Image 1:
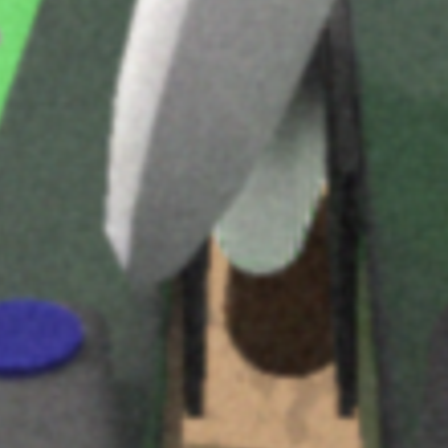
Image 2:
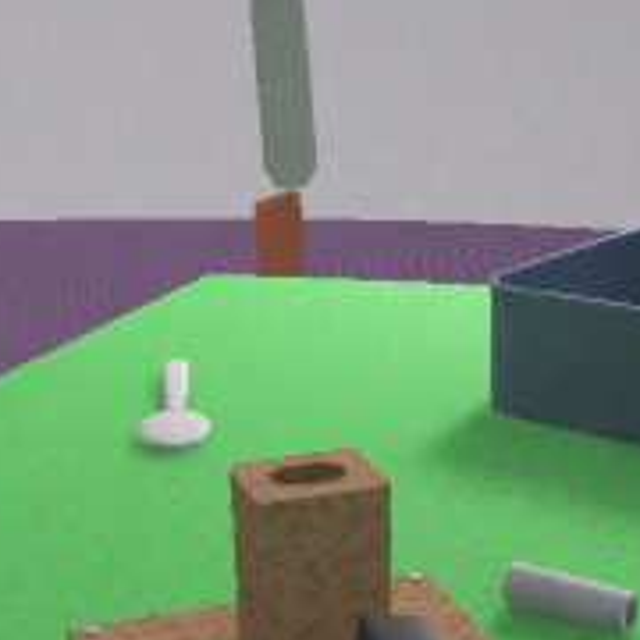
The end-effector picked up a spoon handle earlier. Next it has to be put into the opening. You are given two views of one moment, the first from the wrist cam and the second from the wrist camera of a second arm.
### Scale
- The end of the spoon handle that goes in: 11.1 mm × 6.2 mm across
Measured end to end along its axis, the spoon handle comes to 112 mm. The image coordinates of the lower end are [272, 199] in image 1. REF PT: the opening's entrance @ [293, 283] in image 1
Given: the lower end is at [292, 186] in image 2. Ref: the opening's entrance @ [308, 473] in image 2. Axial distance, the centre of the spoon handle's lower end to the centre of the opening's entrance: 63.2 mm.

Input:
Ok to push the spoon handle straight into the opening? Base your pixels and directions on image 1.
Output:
No. Roll the spoon handle 14° counterclockwise, as seen from its rear end. Then guide it straight in.
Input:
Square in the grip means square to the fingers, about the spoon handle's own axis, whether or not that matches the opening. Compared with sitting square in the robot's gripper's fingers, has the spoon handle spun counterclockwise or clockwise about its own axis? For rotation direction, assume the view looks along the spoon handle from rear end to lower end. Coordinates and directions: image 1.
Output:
Clockwise
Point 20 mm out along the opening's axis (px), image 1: [294, 264]
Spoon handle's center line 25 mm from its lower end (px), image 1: [272, 154]
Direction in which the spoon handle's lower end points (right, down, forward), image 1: [0.01, 0.28, 0.96]
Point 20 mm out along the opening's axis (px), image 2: [304, 387]
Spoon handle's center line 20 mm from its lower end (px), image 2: [284, 91]
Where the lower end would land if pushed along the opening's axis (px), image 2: [307, 470]
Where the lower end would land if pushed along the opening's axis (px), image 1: [272, 276]
